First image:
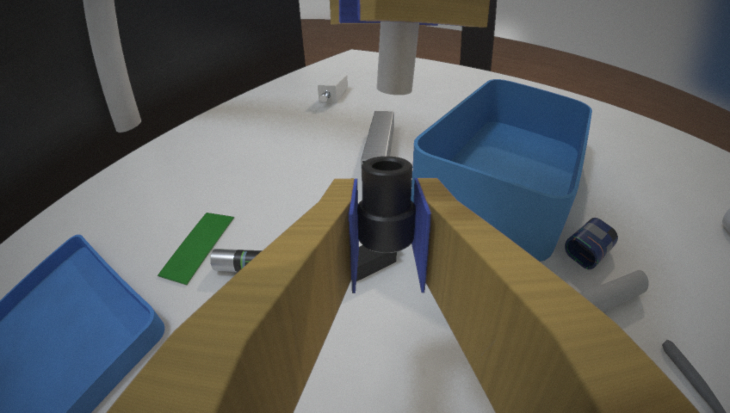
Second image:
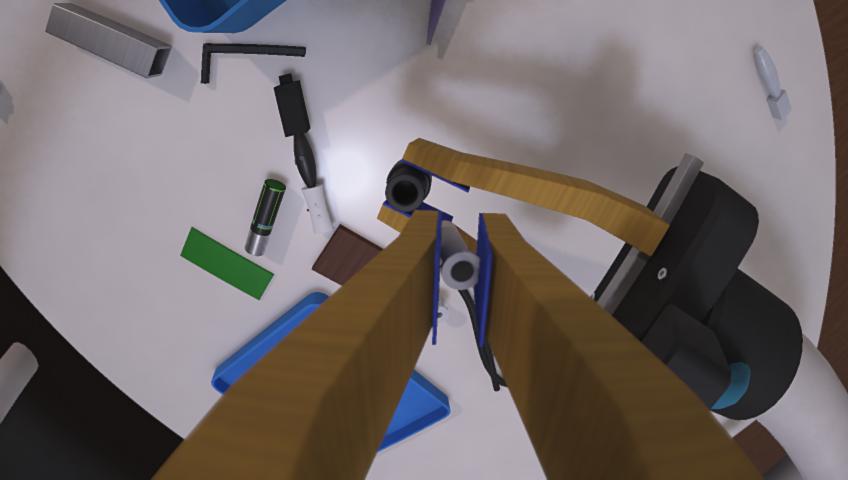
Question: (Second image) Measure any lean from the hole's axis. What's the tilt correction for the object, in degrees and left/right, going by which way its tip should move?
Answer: 10.4° right

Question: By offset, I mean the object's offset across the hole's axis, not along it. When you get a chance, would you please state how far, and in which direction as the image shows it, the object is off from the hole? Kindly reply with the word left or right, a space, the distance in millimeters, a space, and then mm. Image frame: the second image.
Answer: right 14.9 mm

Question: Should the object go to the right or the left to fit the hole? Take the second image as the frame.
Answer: It should go to the left.

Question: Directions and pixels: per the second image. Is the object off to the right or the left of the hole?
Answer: It's off to the right.

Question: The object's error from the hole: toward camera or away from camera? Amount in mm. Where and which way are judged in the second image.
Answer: Away from camera, 2.5 mm.

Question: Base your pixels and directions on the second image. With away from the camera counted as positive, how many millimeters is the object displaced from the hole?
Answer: 2.5 mm

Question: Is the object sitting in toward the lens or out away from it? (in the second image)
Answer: out
